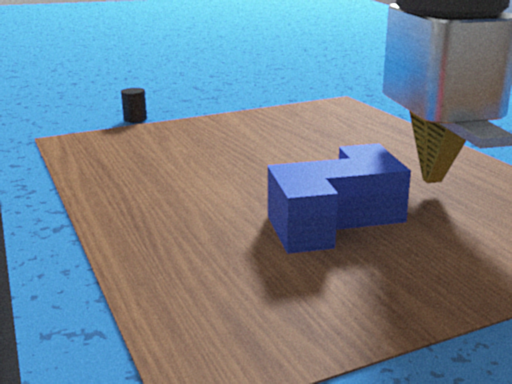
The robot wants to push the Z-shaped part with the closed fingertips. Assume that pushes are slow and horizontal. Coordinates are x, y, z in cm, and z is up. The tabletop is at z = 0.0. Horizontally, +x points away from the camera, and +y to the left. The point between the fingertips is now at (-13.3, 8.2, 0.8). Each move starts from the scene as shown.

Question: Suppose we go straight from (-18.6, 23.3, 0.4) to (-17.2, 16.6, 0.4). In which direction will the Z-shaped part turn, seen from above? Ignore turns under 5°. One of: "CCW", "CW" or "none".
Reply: none

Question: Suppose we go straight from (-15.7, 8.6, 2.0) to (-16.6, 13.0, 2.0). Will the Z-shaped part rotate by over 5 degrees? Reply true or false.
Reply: false

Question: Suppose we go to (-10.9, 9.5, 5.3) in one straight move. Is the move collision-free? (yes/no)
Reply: yes

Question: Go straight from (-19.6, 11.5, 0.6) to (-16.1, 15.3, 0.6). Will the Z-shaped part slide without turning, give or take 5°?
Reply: No

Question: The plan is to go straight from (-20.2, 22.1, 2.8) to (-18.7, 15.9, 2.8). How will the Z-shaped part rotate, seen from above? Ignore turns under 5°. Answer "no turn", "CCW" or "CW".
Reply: CCW

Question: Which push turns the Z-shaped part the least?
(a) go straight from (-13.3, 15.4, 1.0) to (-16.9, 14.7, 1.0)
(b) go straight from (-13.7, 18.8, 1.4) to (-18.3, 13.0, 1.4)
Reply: (a)

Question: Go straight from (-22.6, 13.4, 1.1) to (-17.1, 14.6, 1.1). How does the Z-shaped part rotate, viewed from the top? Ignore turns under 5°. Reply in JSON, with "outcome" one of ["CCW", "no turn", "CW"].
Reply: {"outcome": "no turn"}

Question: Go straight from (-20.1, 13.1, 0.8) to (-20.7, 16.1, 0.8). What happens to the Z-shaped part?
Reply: It slides, and turns clockwise by about 15° (seen from above).

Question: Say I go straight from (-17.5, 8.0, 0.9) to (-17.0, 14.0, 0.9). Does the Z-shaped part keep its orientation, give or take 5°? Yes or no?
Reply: Yes
